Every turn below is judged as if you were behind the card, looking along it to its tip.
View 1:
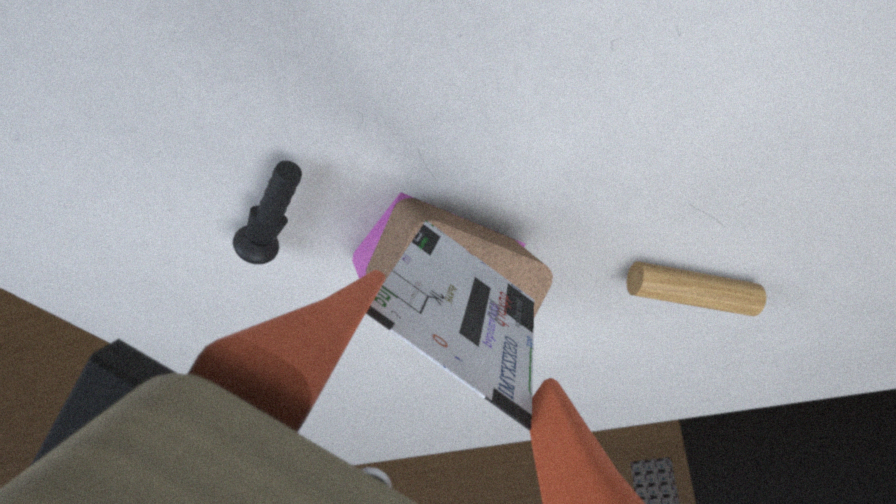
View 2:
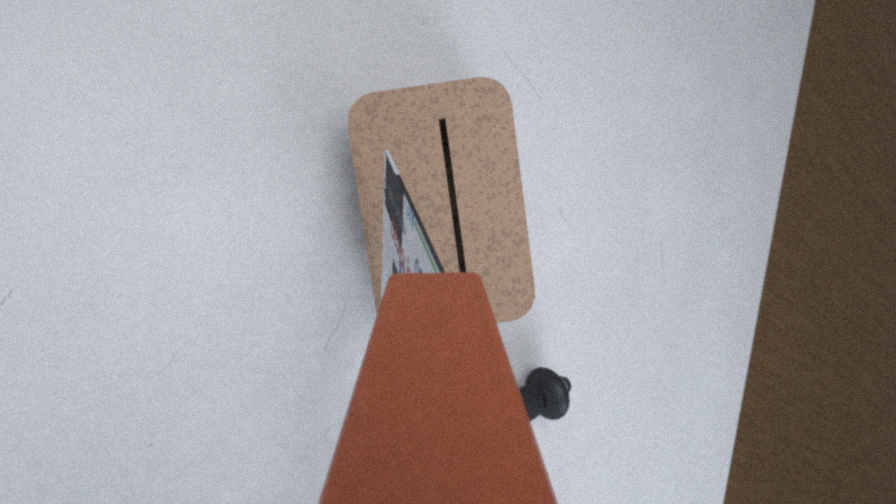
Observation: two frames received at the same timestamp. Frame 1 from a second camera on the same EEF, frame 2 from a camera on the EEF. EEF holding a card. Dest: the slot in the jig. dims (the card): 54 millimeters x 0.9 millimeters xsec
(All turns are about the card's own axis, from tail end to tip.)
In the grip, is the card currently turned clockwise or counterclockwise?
Clockwise
